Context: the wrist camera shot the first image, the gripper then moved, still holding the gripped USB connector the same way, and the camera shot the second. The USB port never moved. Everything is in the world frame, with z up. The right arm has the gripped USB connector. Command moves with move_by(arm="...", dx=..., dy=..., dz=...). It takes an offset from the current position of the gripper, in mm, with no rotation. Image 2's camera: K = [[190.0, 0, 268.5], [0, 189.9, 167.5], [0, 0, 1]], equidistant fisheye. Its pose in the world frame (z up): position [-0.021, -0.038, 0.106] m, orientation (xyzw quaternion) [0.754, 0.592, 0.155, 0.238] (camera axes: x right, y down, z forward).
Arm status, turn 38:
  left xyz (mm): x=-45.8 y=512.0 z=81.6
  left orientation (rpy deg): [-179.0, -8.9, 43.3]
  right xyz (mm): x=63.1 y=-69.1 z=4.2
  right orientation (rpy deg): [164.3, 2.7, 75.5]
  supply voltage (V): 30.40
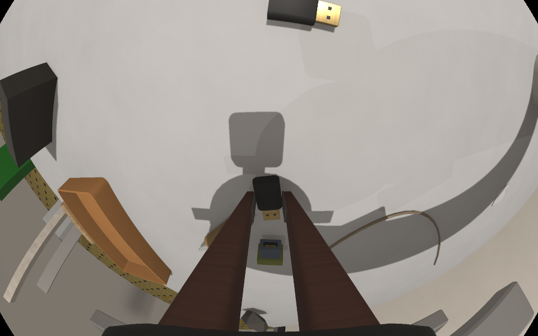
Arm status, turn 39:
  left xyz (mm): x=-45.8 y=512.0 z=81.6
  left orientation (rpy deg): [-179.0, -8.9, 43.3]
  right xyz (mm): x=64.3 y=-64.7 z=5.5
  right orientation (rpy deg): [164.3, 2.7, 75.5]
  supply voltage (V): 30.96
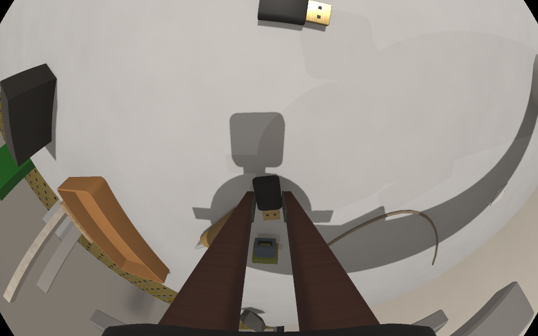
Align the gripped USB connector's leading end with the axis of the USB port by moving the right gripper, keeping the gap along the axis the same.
move_by(arm="right", dx=-1.4, dy=-5.1, dz=-0.1)
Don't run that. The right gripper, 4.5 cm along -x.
move_by(arm="right", dx=-45.0, dy=0.0, dz=0.0)
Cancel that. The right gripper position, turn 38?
x=63.1 y=-69.1 z=4.2
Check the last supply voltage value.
30.96 V
